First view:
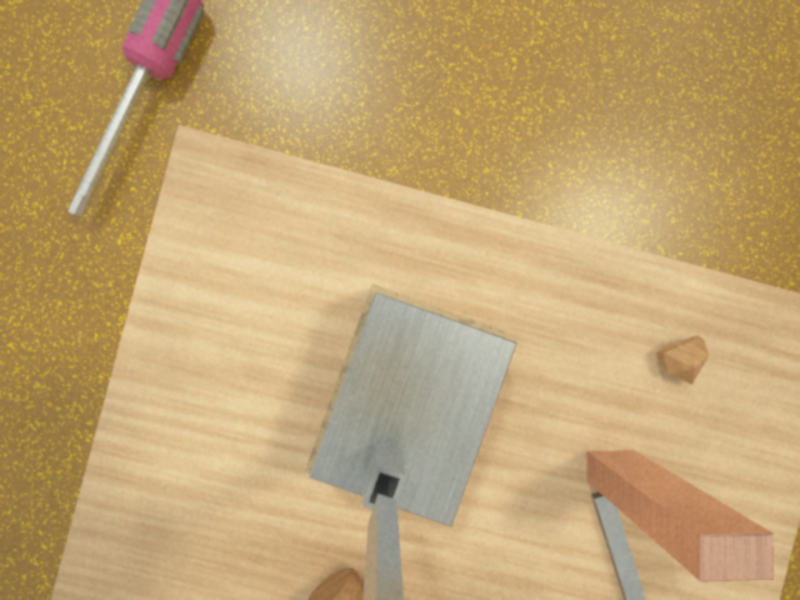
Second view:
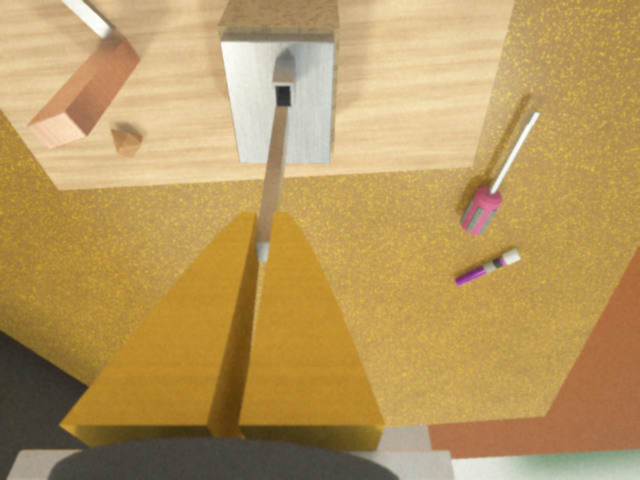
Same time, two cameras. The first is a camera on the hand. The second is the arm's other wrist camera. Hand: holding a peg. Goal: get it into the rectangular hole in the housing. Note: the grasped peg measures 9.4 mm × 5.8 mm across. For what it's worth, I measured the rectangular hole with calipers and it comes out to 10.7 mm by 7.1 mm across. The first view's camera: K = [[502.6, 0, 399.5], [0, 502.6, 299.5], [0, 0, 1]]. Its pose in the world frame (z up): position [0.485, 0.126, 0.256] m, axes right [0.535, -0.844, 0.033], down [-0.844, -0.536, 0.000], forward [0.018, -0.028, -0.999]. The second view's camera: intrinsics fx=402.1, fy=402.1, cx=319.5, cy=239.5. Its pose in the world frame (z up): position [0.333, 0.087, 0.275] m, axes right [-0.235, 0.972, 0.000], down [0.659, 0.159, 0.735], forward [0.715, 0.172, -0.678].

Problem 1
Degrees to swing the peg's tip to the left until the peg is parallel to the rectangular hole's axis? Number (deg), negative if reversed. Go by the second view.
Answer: 0
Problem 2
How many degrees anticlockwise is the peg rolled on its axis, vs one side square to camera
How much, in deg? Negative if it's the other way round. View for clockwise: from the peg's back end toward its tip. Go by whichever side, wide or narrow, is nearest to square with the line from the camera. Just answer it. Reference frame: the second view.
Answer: 10
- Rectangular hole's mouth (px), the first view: (384, 491)
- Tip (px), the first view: (382, 511)
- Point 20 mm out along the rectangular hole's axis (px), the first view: (384, 517)
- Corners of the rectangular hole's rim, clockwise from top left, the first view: (379, 472), (399, 479), (389, 509), (368, 502)
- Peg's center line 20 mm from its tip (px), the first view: (382, 544)
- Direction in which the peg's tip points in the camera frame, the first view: [-0.03, 0.00, 1.00]
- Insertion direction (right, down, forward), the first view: [-0.03, 0.00, 1.00]
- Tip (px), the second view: (282, 115)
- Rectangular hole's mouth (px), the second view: (283, 96)
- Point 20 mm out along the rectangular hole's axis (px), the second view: (280, 118)
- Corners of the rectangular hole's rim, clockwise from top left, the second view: (275, 86), (289, 86), (290, 106), (276, 106)
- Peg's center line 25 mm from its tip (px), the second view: (278, 147)
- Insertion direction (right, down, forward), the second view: [0.00, -0.74, 0.68]
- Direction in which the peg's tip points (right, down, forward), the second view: [0.00, -0.74, 0.68]
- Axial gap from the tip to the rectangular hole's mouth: 17.5 mm
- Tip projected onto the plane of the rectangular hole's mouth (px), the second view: (284, 97)
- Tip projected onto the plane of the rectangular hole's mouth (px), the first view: (382, 489)
